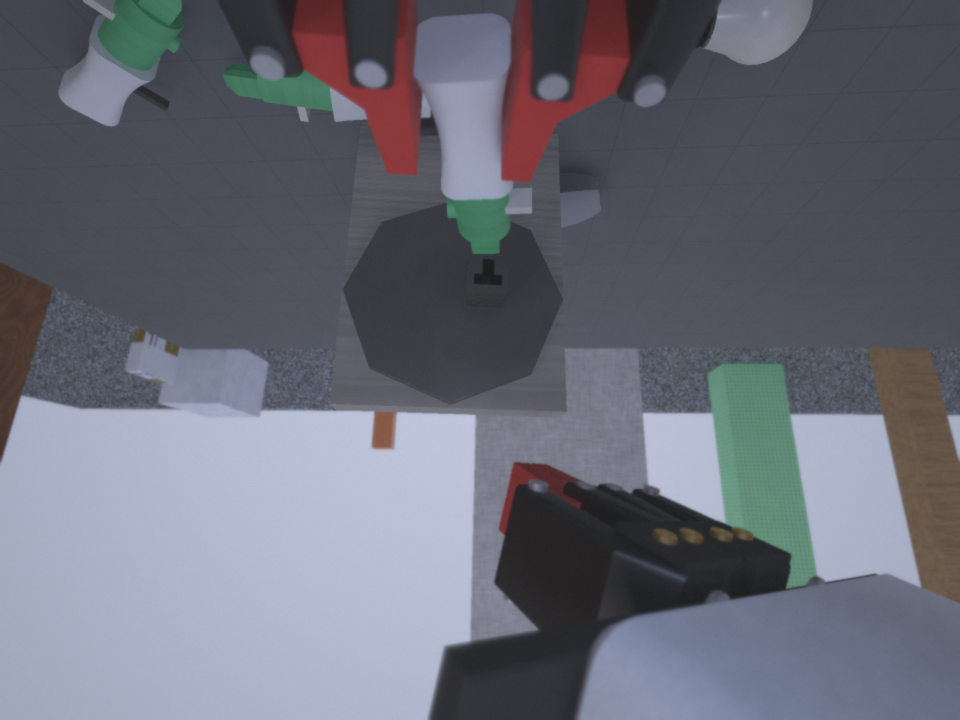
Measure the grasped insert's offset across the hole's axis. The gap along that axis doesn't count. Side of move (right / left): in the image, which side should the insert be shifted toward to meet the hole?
Right
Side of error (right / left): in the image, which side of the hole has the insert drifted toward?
Left
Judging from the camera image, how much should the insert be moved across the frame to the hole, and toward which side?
1.7 mm toward the right
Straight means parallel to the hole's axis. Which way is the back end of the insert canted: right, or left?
It's canted left.
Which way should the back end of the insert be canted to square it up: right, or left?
It should be canted right.
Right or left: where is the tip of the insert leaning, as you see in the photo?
right
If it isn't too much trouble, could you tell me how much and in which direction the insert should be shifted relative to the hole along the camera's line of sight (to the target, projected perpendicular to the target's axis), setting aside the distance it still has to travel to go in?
3.3 mm toward the camera
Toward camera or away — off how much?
3.3 mm away from the camera.
